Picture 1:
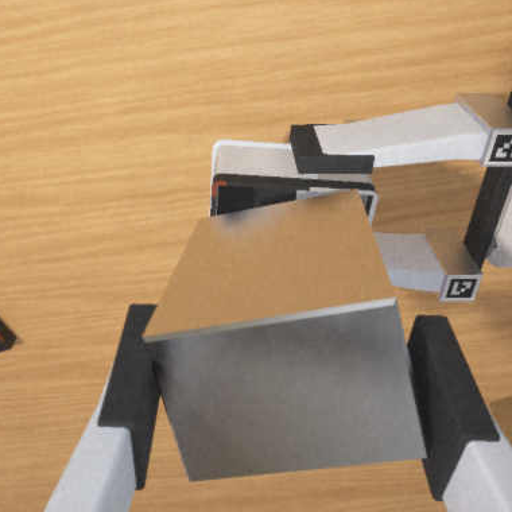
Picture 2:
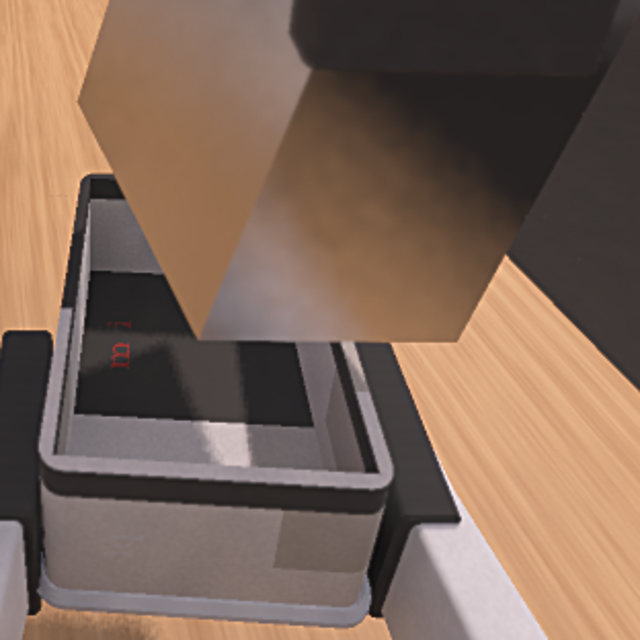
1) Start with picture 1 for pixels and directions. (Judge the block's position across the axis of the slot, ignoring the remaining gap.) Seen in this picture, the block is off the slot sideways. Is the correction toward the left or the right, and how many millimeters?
Toward the right, 1 mm
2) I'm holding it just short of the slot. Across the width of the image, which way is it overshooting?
To the left.
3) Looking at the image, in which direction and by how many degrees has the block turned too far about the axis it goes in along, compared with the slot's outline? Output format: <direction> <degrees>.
counterclockwise 19
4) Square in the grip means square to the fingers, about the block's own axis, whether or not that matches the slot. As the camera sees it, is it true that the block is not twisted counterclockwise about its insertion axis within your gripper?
No
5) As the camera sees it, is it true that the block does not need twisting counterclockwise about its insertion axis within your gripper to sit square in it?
Yes
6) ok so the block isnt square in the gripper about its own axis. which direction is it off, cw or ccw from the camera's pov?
ccw
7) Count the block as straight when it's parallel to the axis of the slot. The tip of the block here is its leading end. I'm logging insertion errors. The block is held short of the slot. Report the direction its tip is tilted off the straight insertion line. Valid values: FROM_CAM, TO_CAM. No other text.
FROM_CAM
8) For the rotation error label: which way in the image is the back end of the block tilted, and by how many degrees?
Left, 4°
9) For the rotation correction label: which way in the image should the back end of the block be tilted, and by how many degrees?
Right, 4°
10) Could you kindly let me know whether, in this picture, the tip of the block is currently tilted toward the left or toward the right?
The tip is tilted toward the right.
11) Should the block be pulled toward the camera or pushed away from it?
pushed
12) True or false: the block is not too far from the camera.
True
